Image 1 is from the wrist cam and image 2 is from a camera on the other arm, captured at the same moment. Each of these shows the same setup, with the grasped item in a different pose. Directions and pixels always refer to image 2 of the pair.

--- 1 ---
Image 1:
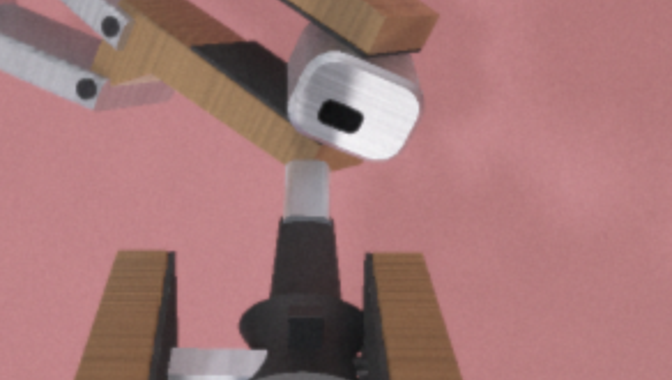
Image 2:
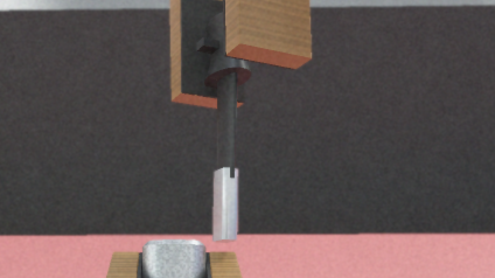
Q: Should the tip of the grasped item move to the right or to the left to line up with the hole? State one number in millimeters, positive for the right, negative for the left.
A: -12.3

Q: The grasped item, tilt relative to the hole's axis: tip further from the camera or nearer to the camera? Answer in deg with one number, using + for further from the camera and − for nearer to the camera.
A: 1

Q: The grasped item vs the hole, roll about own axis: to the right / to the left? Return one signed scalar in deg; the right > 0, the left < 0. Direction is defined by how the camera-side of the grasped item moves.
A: 23

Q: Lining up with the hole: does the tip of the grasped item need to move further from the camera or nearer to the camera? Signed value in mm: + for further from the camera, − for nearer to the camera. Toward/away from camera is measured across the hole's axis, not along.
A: 0.5

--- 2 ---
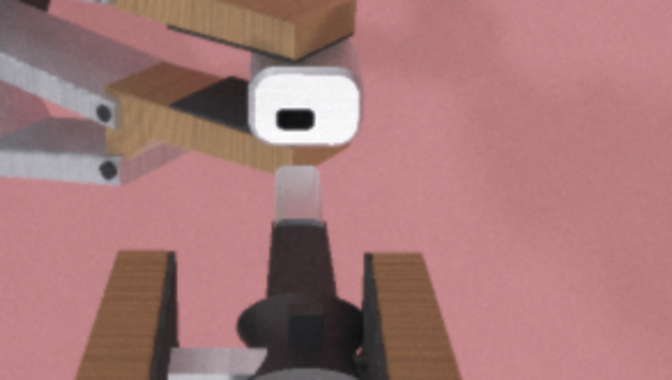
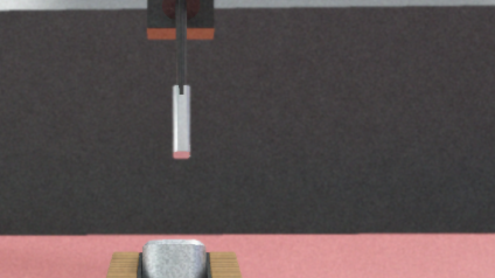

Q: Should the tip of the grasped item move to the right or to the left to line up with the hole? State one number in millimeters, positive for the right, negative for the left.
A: 0.0

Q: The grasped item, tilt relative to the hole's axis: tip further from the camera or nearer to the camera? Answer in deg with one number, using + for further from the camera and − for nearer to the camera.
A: 0

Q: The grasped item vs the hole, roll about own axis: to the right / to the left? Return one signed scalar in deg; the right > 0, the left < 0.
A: 0

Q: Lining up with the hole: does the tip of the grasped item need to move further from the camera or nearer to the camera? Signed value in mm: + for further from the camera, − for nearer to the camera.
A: 0.0

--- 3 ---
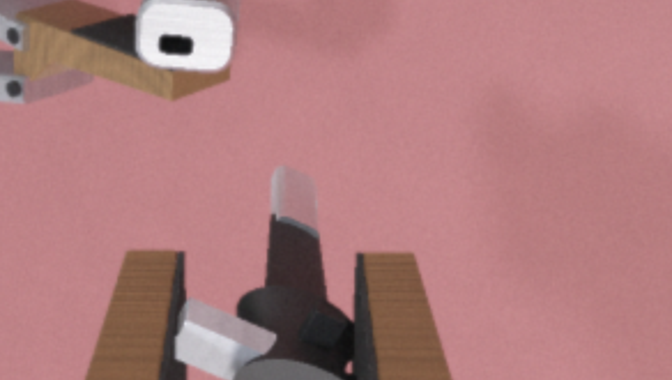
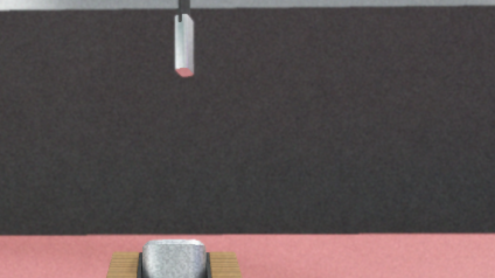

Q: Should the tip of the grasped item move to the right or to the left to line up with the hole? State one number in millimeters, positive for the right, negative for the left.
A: -1.1

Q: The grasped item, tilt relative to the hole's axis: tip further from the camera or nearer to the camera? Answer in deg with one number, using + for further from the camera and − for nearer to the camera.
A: 0

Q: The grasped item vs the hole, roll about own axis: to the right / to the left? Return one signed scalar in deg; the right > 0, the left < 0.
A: -22

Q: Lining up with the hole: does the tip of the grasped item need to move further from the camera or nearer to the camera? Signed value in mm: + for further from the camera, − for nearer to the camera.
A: -26.8
